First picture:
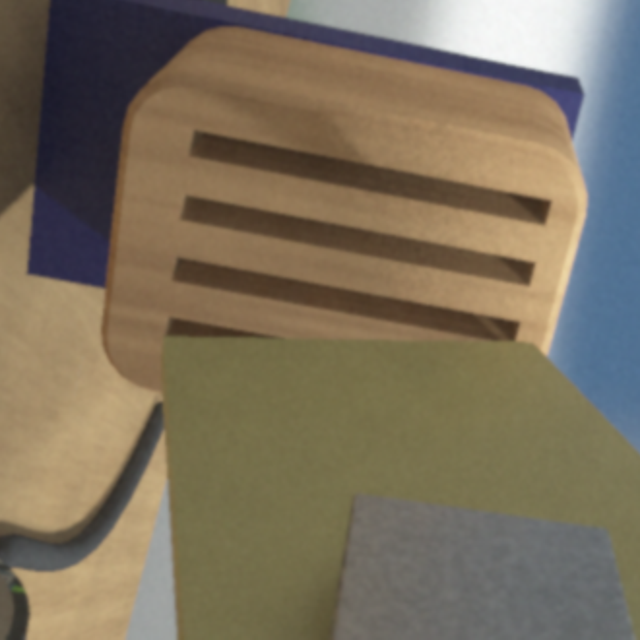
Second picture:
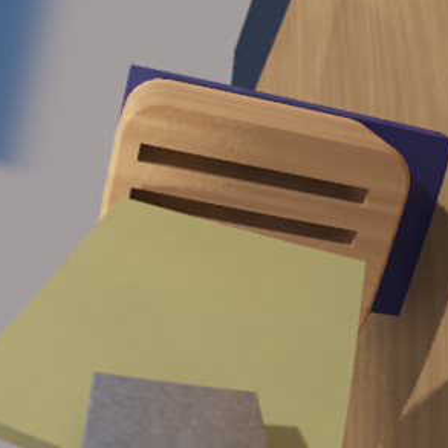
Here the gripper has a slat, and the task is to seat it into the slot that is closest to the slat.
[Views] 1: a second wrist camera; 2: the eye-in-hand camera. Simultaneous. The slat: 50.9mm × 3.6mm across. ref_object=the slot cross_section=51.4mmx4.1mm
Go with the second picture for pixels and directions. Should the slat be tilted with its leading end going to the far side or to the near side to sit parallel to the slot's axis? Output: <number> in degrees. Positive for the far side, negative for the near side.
2
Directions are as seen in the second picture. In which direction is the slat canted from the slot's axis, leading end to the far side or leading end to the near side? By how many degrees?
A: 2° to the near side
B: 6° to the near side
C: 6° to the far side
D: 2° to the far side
A
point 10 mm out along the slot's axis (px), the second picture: (251, 235)
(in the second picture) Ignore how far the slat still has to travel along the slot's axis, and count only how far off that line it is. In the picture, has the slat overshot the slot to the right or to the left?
It has overshot to the left.
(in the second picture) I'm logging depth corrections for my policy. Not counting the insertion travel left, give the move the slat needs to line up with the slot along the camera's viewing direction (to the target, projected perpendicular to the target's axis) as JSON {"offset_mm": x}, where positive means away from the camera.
{"offset_mm": 1.5}
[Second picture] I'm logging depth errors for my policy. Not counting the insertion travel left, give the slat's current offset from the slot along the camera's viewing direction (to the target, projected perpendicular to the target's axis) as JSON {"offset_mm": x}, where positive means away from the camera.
{"offset_mm": -1.5}
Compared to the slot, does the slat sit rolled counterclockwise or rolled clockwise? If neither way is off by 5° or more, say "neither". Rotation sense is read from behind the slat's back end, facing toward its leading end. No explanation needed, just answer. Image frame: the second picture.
neither
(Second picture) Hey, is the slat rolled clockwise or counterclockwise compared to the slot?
counterclockwise
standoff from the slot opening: 12.5 mm
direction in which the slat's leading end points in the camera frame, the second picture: [0.30, -0.33, 0.89]
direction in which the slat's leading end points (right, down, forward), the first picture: [-0.30, -0.17, 0.94]
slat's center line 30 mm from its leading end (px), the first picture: (413, 459)
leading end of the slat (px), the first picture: (356, 351)
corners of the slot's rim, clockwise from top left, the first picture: (174, 256), (520, 321), (514, 345), (171, 281)
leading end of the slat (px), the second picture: (239, 236)
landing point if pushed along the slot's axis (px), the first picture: (365, 306)
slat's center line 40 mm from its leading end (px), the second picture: (182, 358)
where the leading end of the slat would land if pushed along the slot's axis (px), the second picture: (233, 216)
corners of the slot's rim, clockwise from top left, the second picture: (131, 187), (357, 231), (352, 247), (127, 204)
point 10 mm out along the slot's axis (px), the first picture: (339, 337)
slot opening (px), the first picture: (347, 301)
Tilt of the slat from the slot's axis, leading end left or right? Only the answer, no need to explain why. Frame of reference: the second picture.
right
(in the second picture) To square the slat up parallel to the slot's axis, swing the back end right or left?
right
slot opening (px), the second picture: (245, 219)
